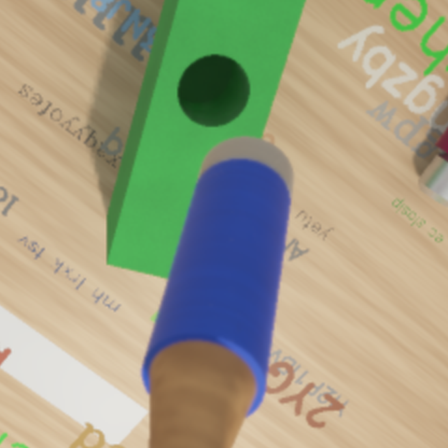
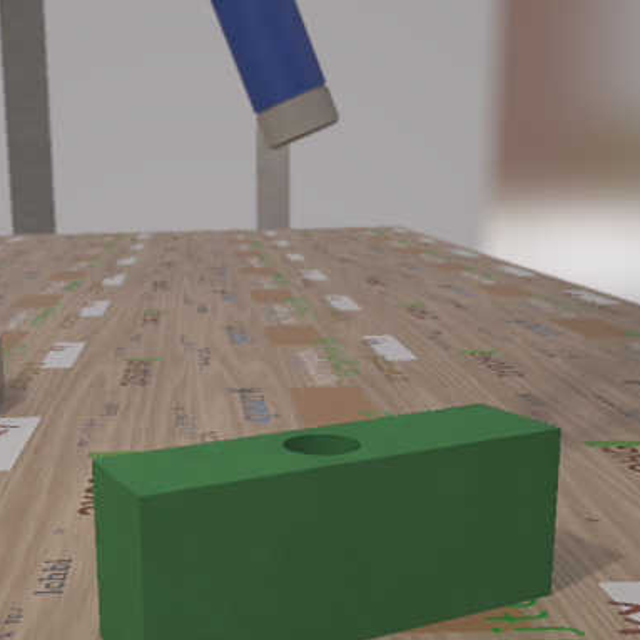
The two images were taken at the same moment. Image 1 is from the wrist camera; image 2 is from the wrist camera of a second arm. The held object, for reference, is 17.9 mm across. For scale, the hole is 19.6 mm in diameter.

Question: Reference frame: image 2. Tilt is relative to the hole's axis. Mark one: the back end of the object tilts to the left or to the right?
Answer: left
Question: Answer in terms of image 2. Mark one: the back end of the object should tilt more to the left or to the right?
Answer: right
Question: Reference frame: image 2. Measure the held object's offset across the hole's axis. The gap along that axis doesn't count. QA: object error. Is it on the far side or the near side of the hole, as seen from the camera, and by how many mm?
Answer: Near side, 1.4 mm
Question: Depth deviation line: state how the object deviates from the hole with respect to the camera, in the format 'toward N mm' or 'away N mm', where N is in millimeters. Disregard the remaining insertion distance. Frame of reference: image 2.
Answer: toward 1.4 mm
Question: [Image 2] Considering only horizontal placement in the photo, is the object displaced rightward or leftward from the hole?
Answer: It's displaced leftward.
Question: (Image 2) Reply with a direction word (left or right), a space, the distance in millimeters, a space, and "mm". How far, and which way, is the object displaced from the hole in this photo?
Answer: left 4.3 mm
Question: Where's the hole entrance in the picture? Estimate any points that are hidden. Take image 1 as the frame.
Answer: (213,91)
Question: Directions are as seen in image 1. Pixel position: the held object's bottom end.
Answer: (247,175)
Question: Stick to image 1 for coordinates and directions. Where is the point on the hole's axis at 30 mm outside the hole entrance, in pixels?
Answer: (228,111)
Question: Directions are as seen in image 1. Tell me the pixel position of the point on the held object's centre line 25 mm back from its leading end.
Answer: (231,249)
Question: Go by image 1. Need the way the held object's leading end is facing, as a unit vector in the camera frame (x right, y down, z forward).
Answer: [0.26, -0.58, 0.77]
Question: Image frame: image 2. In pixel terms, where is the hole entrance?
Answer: (321,444)
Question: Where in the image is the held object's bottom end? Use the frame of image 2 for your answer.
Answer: (305,136)
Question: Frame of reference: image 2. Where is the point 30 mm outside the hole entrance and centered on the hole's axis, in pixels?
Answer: (322,326)
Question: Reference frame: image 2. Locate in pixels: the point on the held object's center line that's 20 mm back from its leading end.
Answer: (273,53)
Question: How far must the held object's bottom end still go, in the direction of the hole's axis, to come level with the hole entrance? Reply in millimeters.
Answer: 74.9 mm
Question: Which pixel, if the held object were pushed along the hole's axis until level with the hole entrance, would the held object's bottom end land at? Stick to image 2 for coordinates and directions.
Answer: (304,445)
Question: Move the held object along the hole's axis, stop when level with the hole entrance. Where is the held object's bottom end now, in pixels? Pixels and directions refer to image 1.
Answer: (205,106)
